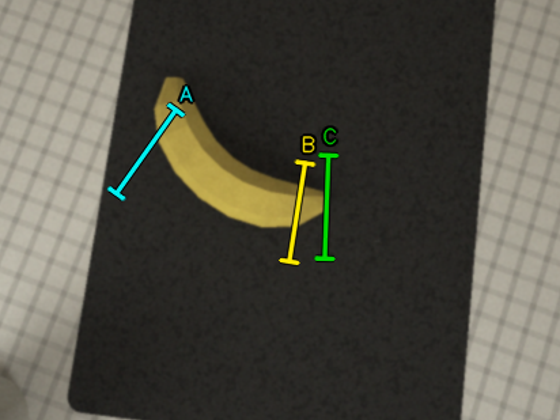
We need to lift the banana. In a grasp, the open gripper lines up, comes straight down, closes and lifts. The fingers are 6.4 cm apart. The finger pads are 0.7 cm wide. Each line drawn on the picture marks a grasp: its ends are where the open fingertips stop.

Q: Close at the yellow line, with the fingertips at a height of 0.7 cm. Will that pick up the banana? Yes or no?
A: Yes
